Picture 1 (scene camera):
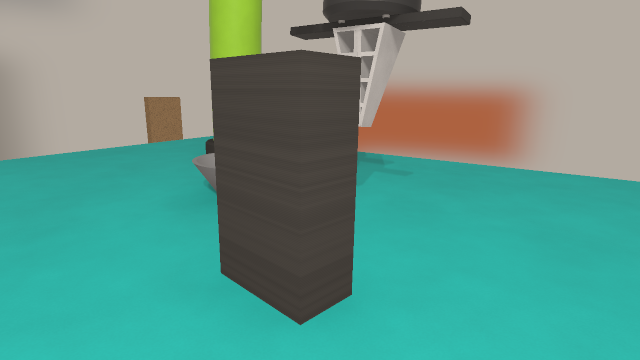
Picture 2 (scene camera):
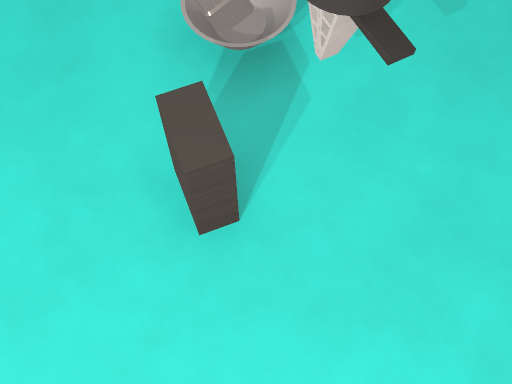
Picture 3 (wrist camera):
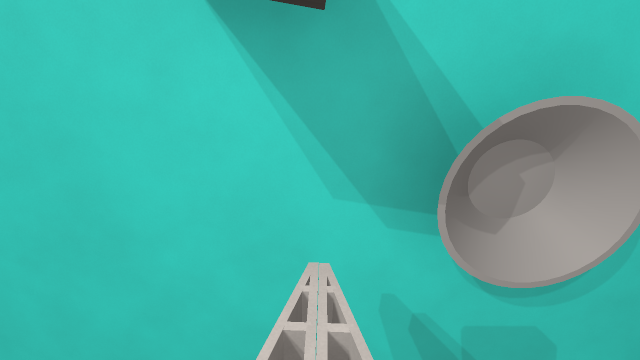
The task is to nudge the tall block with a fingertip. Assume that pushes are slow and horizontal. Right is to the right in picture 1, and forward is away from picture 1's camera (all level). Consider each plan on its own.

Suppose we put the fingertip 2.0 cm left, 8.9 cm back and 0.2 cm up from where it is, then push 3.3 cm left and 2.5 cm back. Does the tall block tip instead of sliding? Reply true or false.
true

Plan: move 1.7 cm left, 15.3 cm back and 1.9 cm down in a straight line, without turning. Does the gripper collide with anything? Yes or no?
Yes

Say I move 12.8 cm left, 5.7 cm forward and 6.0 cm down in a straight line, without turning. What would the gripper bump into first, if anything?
The bowl
